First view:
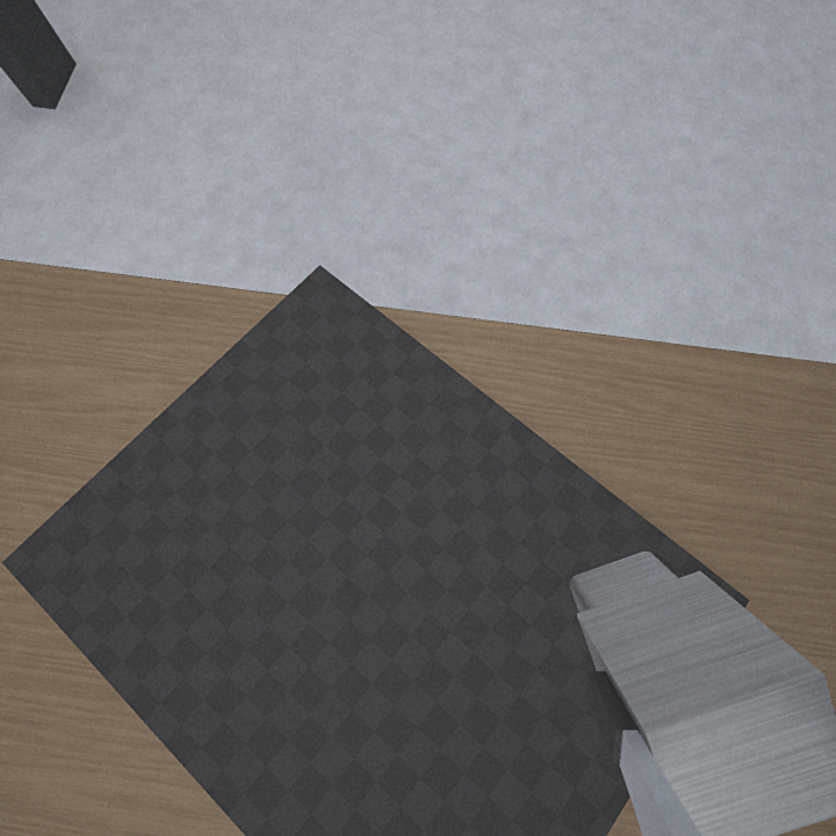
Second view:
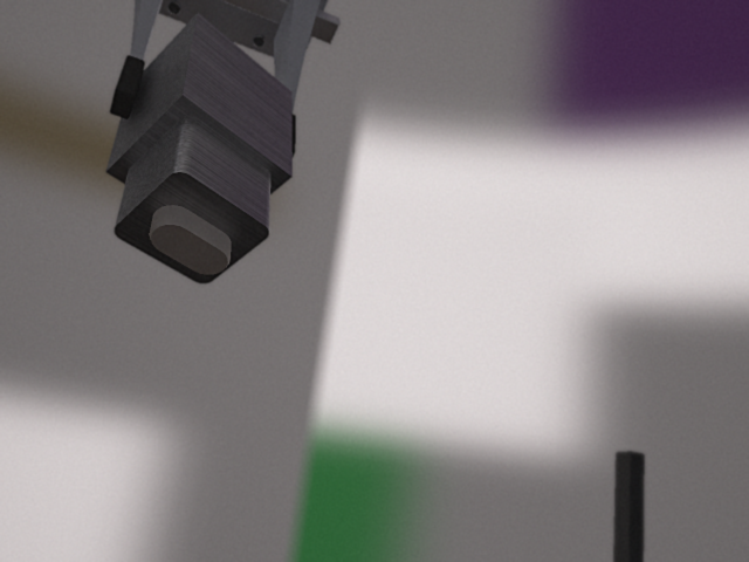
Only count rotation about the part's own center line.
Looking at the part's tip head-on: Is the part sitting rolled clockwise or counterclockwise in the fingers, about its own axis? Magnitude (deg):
clockwise, 22°
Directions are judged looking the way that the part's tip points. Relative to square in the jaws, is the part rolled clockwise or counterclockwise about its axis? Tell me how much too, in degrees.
counterclockwise, 22°
